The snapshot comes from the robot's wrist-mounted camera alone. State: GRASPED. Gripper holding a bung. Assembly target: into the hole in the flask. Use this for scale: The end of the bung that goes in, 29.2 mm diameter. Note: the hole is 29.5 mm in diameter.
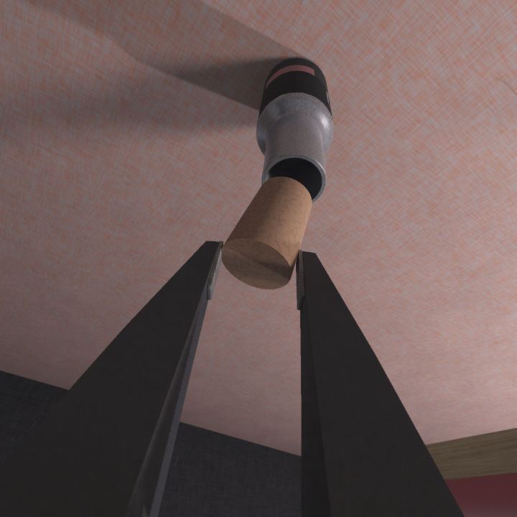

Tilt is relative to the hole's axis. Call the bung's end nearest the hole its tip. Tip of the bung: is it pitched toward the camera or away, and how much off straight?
Toward, 2°
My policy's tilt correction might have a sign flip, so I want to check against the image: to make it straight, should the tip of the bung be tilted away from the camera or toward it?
The tip should be tilted away from the camera.
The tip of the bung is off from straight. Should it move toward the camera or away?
away
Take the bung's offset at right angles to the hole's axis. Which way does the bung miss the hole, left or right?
left
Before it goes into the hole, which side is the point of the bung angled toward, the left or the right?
It's angled toward the right.
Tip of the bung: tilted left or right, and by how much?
Right by 15°
